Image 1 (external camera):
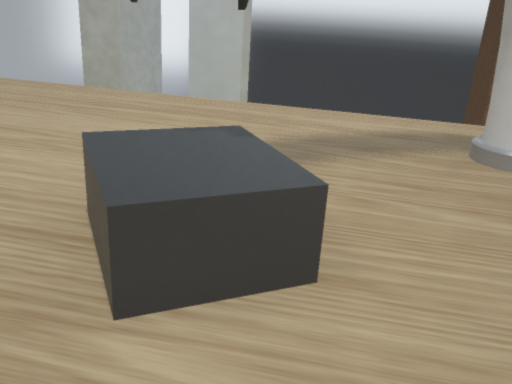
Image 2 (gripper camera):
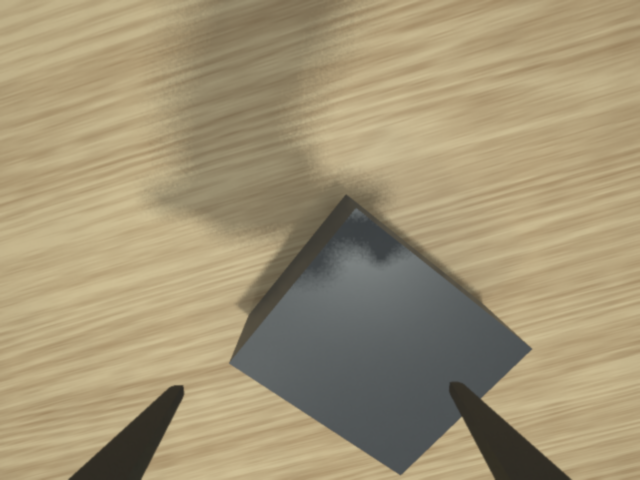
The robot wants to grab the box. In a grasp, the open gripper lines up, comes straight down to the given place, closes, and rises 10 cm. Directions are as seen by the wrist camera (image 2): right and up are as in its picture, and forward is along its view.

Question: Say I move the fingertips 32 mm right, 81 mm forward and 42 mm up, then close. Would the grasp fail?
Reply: Yes

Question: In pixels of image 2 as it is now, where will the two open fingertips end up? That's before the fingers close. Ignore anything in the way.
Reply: (300, 247) and (452, 246)
